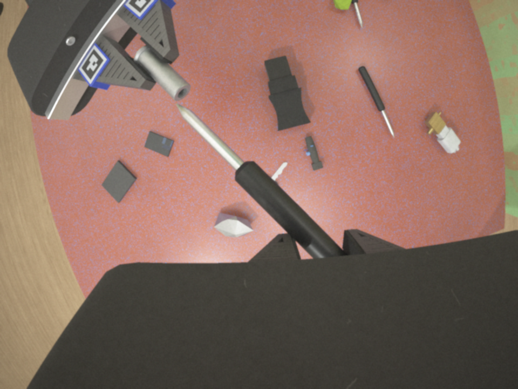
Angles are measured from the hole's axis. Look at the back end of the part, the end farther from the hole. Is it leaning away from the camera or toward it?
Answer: Toward it
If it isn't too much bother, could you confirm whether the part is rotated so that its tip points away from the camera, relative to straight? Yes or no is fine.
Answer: Yes
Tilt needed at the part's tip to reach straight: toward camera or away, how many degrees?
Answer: Toward, 1.7°
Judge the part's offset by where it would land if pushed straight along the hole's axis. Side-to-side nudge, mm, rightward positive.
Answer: 5.1 mm
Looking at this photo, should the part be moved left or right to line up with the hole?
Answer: It should be moved right.
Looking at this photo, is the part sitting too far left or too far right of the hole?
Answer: It's sitting too far left.
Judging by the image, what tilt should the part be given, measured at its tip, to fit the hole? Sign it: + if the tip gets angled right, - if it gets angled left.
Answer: 1.6°
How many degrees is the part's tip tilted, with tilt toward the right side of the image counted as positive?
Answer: -1.6°
